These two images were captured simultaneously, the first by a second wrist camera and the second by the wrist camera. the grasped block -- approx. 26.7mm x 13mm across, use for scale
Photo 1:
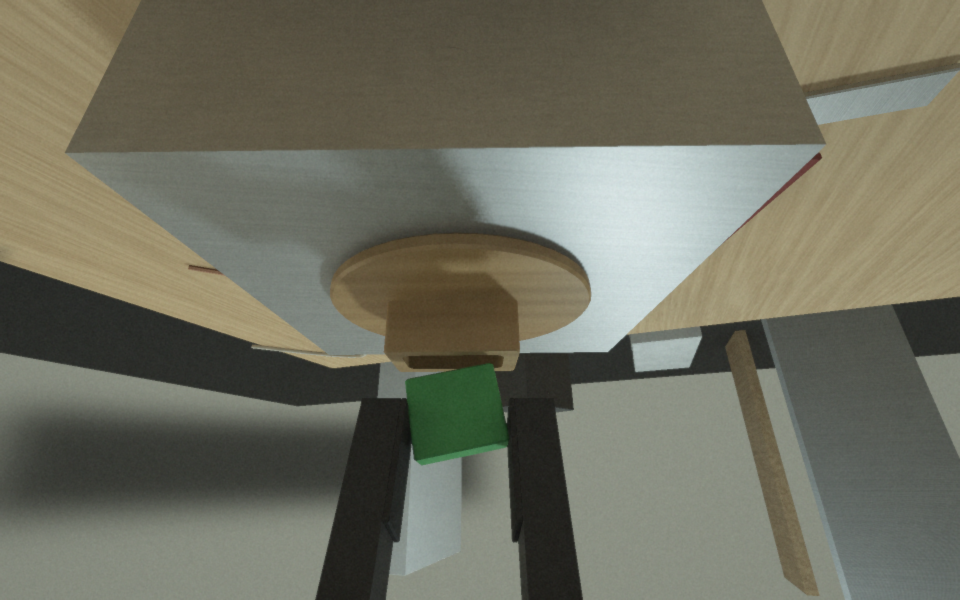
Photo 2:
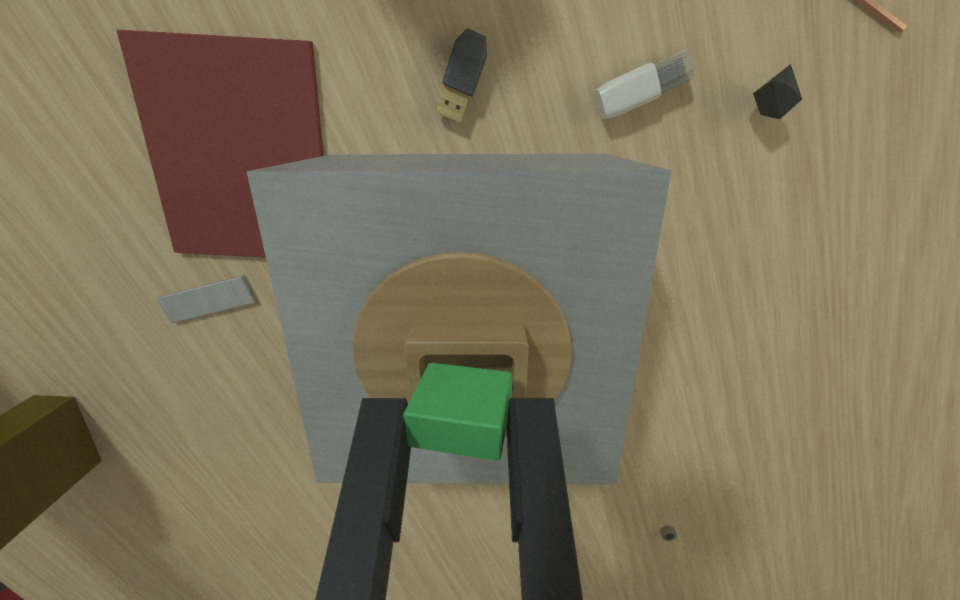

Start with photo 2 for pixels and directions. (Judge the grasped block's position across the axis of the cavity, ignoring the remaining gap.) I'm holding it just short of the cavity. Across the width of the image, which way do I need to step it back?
To the left.
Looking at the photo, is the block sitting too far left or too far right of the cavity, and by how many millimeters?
Too far right, 1 mm
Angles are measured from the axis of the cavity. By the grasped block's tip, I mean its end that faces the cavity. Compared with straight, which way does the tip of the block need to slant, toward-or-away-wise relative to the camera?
Away from the camera
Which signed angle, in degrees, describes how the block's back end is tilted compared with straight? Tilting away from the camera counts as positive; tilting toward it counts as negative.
+6°
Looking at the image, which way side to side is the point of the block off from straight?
Right
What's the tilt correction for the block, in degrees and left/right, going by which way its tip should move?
10° left
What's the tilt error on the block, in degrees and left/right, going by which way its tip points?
10° right
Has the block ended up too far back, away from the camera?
No
